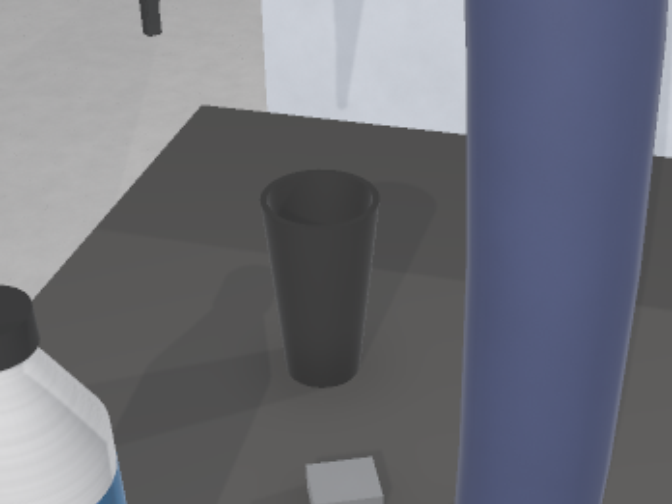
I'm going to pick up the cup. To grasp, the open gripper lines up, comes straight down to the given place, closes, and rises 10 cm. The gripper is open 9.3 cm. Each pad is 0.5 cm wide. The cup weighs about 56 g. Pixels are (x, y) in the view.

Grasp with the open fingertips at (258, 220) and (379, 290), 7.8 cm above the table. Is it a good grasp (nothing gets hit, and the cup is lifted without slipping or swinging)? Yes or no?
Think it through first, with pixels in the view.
Way in: clear.
The fingers overlap it by 3.0 cm from their tips.
Width at the pads: 5.8 cm
Once gripped, the pads press on it about 10° from head-on.
Weight: about 56 g
Center of mass: (321, 287), 0.6 cm horizontally from the middle of where it's gripped
The pads can hold that.
Answer: Yes
